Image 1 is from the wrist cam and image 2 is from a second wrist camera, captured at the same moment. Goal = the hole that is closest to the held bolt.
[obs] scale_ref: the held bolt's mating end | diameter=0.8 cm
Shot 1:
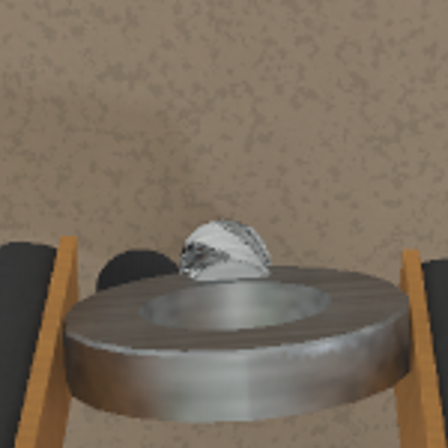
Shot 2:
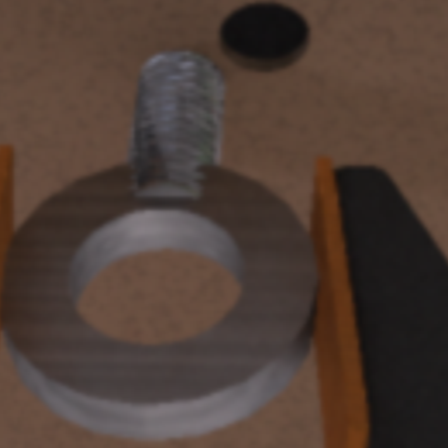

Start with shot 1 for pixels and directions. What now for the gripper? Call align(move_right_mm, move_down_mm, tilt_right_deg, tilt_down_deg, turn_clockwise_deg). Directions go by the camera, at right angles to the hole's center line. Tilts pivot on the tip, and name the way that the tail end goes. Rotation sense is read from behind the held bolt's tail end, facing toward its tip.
align(-7.3, 3.4, -3, 1, 0)
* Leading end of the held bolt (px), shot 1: (224, 262)
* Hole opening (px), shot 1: (141, 294)
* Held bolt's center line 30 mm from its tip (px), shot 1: (240, 355)
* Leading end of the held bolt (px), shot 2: (182, 80)
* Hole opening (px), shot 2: (264, 37)
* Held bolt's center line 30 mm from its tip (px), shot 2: (153, 344)
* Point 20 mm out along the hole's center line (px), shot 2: (268, 198)
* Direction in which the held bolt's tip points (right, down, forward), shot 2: [0.06, -0.76, 0.65]
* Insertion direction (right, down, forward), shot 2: [0.01, -0.75, 0.66]
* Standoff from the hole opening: 2.1 mm
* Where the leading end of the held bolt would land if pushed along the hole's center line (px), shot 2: (182, 64)
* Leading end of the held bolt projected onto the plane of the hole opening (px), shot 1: (224, 257)

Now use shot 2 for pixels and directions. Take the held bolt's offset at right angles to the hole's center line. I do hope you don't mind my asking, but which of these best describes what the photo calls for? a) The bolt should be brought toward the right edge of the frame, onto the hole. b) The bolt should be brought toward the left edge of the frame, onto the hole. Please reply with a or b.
a
